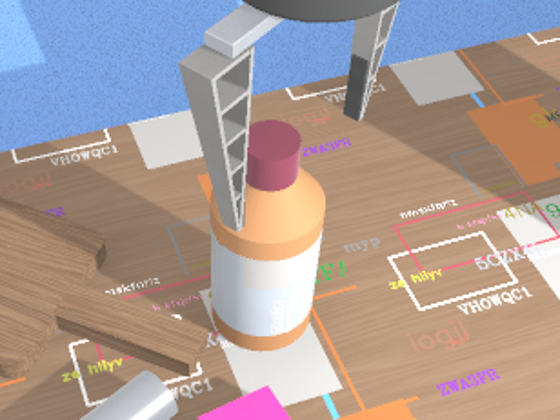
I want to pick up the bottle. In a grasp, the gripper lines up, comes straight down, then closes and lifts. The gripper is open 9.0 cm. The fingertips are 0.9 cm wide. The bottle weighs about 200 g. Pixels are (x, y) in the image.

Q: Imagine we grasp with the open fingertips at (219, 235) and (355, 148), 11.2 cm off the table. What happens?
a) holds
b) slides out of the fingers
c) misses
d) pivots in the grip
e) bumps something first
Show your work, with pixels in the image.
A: Way in: clear.
The fingers overlap it by 2.1 cm from their tips.
They meet a corner or a slope.
That's too steep for friction to hold.
Answer: b
